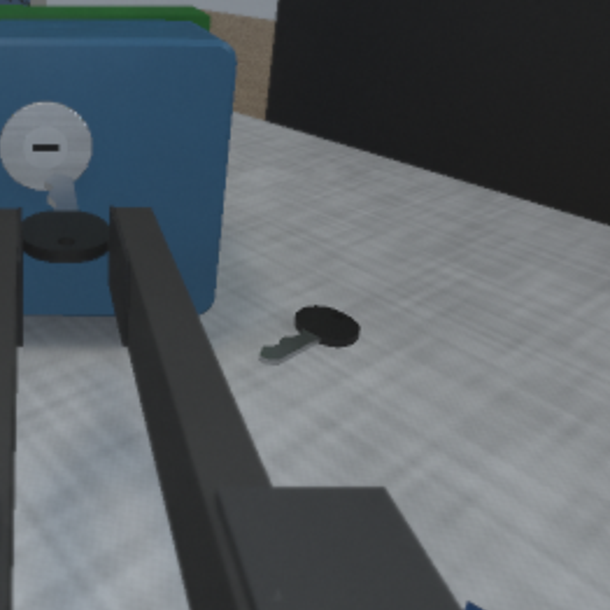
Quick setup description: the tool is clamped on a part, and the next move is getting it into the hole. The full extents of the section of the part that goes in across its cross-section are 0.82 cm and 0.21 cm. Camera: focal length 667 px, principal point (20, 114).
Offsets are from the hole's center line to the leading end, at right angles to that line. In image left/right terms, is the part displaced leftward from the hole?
No
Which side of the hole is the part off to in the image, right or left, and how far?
Right, 3 mm
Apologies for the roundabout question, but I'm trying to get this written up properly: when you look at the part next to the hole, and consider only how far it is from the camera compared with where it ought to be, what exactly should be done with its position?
Move it closer to the camera
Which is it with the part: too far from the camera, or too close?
Too far from the camera, 3 mm.
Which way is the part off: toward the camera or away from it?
Away from the camera, 3 mm.
